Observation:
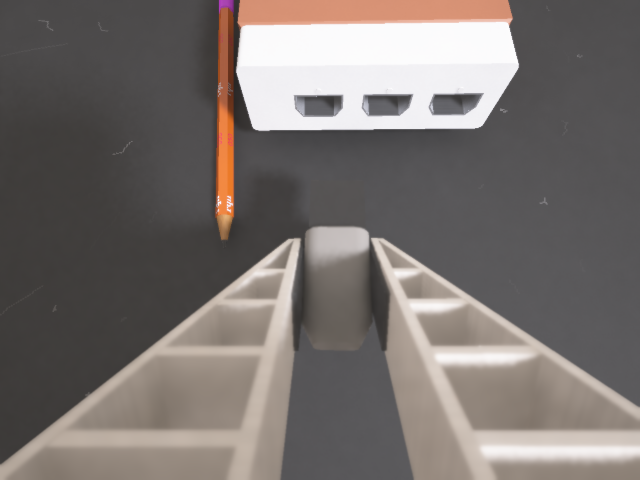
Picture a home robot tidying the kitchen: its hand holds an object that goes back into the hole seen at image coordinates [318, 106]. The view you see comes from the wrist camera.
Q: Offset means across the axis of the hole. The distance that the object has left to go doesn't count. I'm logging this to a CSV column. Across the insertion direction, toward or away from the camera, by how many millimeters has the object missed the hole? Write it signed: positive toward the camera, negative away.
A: 8.1

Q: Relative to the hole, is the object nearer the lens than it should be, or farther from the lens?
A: Nearer

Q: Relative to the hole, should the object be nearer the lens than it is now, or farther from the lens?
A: Farther

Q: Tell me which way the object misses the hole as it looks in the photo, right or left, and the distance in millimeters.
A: Right, 6.1 millimeters

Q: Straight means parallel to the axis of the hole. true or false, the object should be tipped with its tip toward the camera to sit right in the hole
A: true

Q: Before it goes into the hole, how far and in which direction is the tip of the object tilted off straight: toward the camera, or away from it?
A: 8° away from the camera

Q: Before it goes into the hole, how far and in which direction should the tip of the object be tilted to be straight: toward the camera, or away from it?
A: 8° toward the camera
